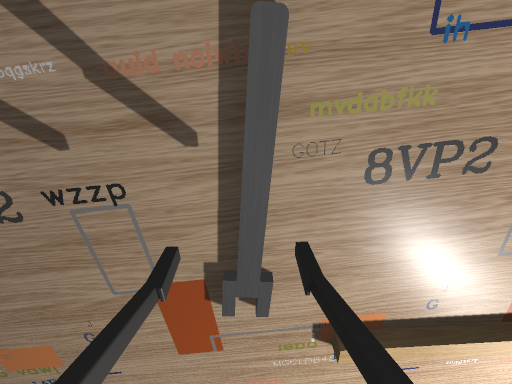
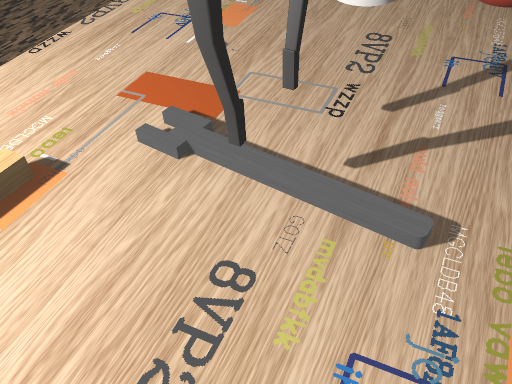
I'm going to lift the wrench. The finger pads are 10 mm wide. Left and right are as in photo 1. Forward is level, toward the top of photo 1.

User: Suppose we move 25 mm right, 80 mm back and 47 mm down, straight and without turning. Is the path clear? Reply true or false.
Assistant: false

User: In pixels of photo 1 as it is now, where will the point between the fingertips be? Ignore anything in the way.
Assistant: (267, 282)

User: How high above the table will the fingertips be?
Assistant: 4 mm

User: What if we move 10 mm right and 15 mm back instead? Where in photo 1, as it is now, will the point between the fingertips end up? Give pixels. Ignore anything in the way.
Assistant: (253, 267)

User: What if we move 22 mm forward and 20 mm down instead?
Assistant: (237, 204)

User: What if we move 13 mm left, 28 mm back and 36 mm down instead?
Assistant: (225, 249)

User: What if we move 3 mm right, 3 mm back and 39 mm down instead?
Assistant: (243, 220)

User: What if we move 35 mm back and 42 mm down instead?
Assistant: (240, 250)

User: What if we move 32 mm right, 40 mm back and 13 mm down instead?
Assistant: (281, 279)
